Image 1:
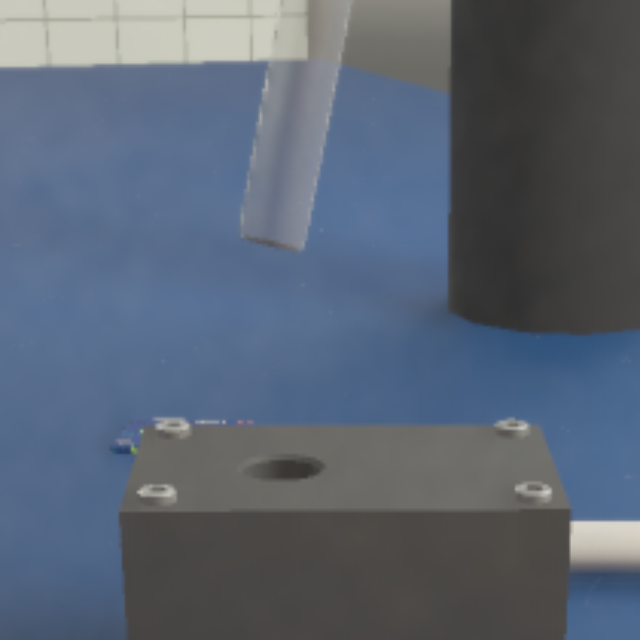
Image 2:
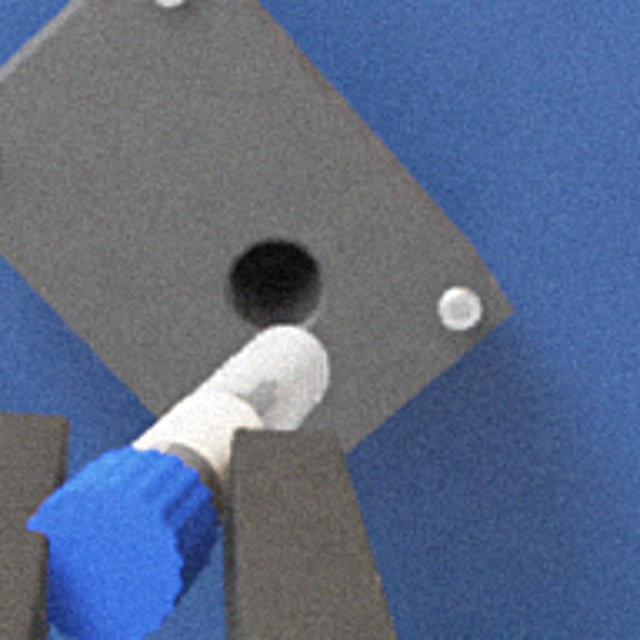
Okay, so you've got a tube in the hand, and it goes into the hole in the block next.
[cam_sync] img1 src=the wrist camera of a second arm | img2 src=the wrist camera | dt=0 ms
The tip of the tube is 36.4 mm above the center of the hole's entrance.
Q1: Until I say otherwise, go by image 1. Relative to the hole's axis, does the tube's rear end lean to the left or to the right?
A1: right
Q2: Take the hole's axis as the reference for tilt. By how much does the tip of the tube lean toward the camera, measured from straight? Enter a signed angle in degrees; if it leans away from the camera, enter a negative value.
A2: 5°
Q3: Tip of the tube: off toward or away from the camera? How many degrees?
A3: Toward, 5°
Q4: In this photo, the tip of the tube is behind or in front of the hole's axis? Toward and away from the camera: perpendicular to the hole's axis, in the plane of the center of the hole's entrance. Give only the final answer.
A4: behind
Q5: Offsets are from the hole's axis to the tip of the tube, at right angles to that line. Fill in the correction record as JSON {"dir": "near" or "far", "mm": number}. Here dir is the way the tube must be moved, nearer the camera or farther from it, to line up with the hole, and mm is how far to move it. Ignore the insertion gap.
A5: {"dir": "near", "mm": 0.9}
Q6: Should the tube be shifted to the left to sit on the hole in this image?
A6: No
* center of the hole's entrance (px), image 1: (281, 467)
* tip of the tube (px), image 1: (270, 243)
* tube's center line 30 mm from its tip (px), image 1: (307, 45)
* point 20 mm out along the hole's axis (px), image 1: (278, 347)
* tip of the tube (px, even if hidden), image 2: (287, 368)
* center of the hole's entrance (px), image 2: (276, 288)
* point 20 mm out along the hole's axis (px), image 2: (282, 324)
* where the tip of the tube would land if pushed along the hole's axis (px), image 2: (275, 296)
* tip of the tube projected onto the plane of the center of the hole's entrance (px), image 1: (276, 465)
